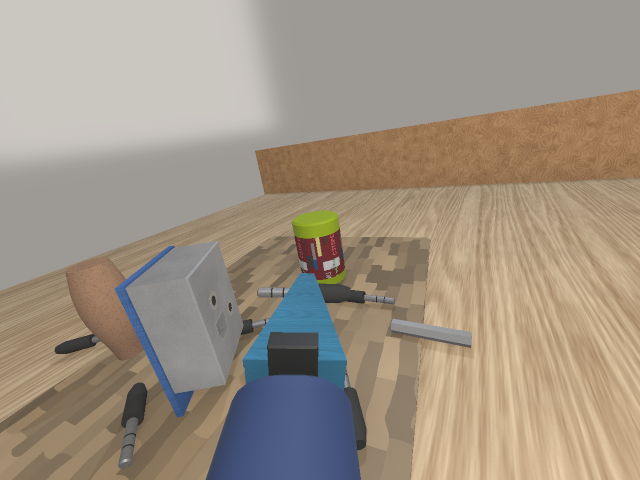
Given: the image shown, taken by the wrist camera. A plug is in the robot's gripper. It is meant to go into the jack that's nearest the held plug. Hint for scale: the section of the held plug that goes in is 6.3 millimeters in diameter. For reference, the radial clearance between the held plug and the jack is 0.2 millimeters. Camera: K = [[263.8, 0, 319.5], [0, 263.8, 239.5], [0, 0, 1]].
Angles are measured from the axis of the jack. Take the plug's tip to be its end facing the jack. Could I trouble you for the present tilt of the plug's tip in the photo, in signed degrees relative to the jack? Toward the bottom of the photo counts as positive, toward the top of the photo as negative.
-10°
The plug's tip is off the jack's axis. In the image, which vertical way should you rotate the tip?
Down
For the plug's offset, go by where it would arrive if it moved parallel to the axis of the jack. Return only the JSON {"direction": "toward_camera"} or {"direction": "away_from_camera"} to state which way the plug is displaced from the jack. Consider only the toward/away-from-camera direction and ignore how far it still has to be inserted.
{"direction": "toward_camera"}
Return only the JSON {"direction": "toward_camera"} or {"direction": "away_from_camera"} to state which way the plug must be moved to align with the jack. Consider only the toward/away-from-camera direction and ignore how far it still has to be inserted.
{"direction": "away_from_camera"}
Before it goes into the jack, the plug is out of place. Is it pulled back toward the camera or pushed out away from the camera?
Pulled back
